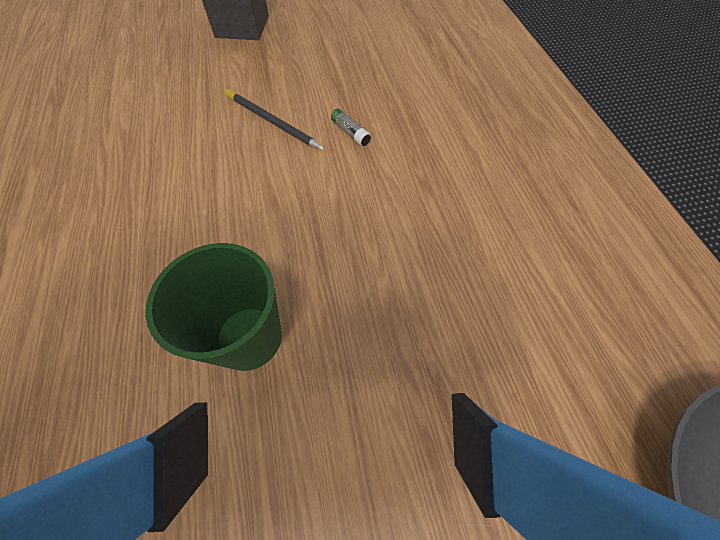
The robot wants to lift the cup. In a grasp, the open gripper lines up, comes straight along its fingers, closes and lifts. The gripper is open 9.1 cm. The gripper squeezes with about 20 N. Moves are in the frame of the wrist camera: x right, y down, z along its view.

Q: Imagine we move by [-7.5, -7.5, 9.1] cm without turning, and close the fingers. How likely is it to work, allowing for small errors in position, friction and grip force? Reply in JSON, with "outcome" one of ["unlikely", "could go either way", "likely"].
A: {"outcome": "could go either way"}

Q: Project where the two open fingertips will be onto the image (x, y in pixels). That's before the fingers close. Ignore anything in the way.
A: [150, 250] and [295, 246]

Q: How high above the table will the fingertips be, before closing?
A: 7.0 cm
